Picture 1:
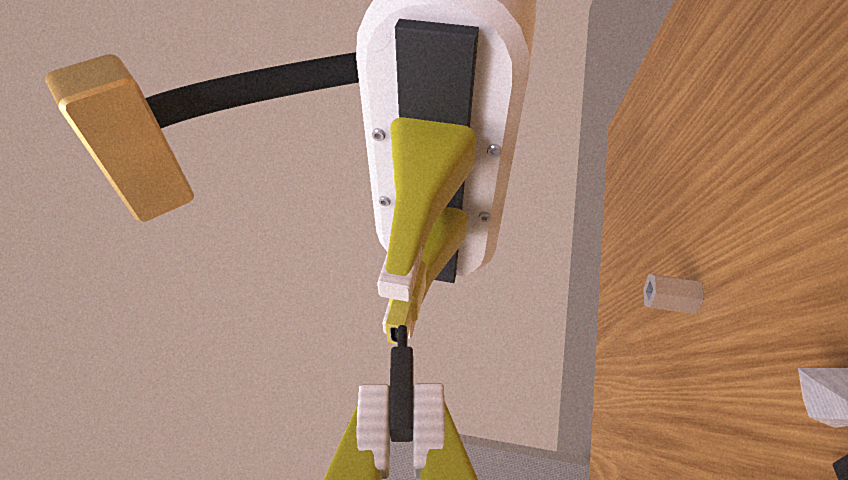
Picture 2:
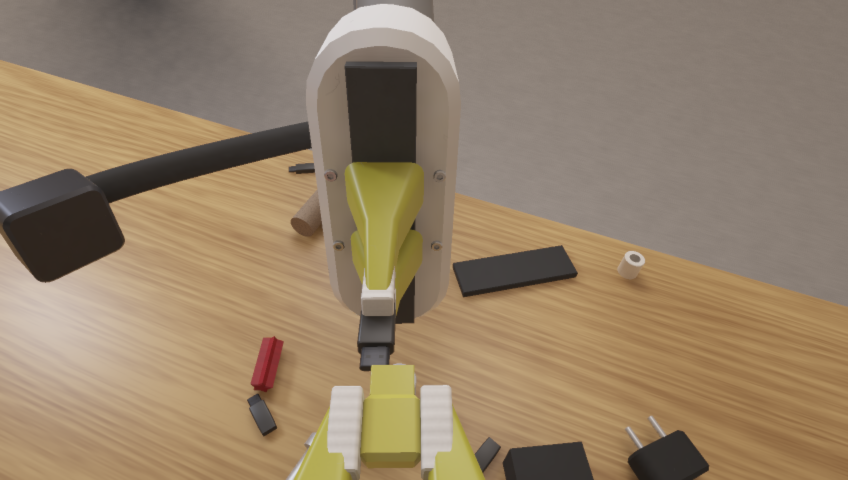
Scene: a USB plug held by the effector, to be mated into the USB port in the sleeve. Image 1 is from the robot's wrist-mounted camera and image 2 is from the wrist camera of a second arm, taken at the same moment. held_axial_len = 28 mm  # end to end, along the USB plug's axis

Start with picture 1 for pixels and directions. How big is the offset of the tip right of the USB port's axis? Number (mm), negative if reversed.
+1.7
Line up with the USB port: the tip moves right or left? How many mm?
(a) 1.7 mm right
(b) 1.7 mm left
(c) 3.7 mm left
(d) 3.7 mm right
b
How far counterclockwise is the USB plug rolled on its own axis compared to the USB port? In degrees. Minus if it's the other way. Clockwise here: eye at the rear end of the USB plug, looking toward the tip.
0
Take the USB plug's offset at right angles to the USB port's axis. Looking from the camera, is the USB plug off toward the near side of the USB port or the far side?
Near side
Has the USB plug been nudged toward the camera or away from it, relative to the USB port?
Toward it
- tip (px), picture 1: x=402, y=331
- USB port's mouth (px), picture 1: x=395, y=334
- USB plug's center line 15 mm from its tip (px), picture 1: x=402, y=383
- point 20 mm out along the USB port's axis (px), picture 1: x=377, y=401
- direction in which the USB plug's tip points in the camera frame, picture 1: [-0.02, -0.77, 0.64]
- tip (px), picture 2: x=374, y=368
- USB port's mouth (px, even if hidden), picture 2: x=393, y=369
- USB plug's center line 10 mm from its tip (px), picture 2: x=376, y=340
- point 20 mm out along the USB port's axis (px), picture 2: x=394, y=306
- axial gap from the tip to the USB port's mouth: 1.4 mm
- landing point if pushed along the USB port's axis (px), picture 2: x=373, y=373
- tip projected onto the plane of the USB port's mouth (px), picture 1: x=403, y=327
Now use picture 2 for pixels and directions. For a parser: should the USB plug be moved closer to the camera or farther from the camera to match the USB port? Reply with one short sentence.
It should be moved closer to the camera.
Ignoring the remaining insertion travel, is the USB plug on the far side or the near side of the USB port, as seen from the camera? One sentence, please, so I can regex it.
It is on the far side.
